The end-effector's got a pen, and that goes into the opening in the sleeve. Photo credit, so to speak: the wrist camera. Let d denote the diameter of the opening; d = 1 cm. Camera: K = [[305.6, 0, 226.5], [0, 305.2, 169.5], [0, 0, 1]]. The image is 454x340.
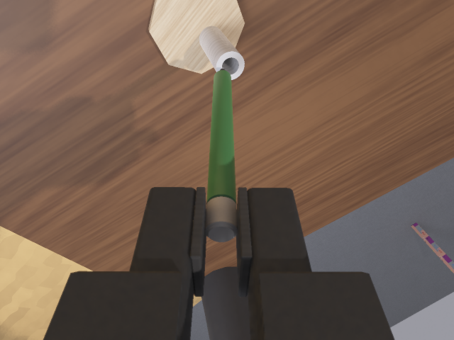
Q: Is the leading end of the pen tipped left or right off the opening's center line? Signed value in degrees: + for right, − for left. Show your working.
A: Leading end at (222, 68)
50 mm back along its center line: (222, 116)
If it were straight, that would be at (252, 114)
The difference has a component of 29.1 px left
At about 2.22 px/mm, that's 29.1 / 2.22 = 13.1 mm
Its tail end leans asin(13.1 / 50) = 15° that way, so its leading end points right
=> +15
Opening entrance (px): (230, 66)
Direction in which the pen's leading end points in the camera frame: [-0.01, -0.66, 0.75]
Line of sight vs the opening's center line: 28°
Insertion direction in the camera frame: [-0.27, -0.64, 0.72]
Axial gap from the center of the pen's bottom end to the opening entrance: 2.1 mm
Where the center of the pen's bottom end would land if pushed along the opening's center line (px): (221, 66)
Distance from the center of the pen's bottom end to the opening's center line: 5.2 mm
